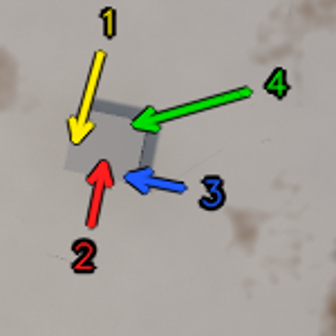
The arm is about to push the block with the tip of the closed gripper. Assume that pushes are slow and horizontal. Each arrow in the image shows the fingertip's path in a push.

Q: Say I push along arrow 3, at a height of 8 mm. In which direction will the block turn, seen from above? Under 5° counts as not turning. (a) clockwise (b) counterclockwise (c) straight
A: a
